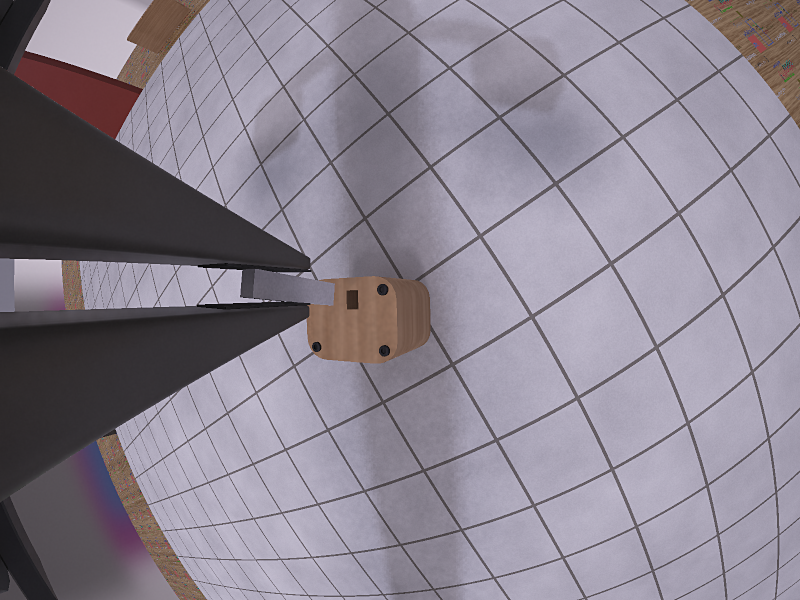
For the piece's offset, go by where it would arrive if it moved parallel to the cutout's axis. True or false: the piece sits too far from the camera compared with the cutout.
False
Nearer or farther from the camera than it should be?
nearer
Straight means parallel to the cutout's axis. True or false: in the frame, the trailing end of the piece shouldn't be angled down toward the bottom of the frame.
False
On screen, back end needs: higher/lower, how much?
Lower, 5°
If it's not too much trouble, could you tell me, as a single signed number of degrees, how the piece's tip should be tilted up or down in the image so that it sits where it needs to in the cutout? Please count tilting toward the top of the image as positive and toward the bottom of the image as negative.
+5°
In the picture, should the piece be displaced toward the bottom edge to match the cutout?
Yes
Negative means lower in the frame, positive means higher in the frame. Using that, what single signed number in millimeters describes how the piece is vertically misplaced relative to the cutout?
+2 mm
